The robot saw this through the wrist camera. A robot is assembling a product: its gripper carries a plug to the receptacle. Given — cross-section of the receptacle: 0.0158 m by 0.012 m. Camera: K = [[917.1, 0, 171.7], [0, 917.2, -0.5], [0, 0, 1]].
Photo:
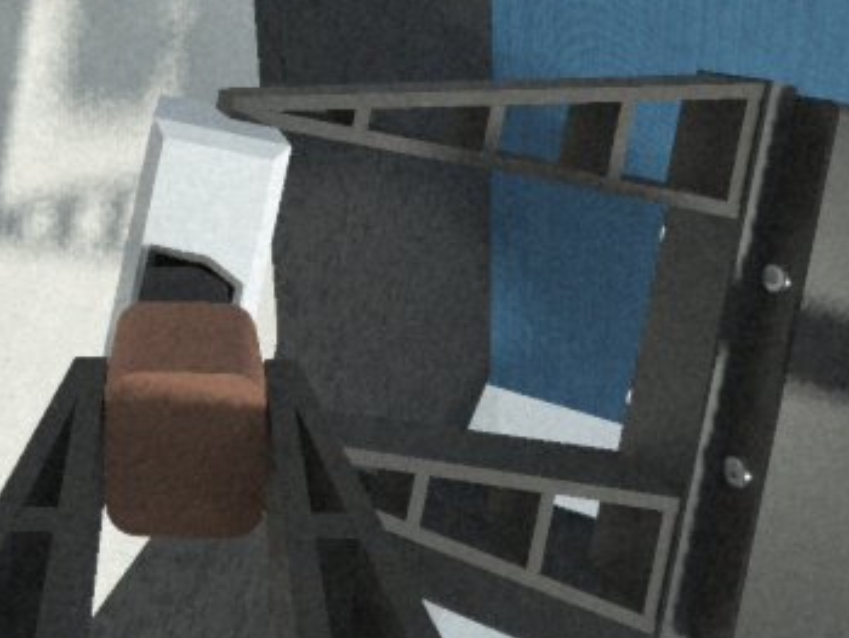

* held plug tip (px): (186, 319)
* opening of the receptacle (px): (185, 316)
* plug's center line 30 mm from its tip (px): (185, 427)
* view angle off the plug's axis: 21.4 deg
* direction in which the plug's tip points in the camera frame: [0.02, -0.04, 1.00]
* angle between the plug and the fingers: 13.9 deg
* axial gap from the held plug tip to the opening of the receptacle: 1.4 mm
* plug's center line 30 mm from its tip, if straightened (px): (185, 412)
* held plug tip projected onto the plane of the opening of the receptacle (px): (186, 316)

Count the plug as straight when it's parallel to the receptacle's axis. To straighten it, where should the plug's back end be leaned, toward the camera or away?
It should be leaned toward the camera.

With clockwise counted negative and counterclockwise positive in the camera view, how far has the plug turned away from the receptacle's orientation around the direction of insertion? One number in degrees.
+11.2°

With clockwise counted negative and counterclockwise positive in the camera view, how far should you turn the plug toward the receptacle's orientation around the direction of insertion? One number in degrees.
-11.2°
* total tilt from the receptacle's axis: 3.0 deg
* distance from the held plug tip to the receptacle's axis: 0.1 mm
